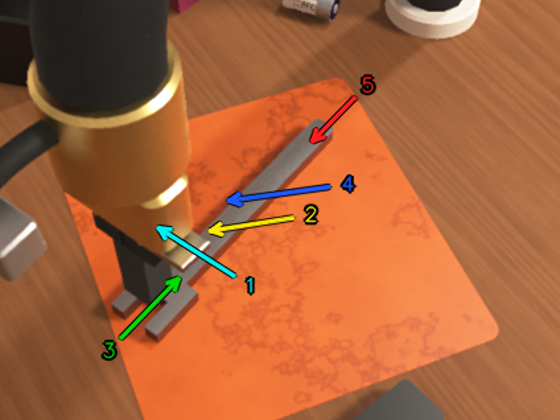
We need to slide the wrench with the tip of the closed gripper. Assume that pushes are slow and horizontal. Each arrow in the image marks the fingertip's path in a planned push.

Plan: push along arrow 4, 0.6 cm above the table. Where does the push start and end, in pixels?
From (329, 186) to (229, 200)

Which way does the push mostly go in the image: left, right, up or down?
left

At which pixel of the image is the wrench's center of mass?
(228, 227)

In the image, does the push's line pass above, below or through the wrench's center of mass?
Above it

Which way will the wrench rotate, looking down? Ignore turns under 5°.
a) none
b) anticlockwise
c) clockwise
b
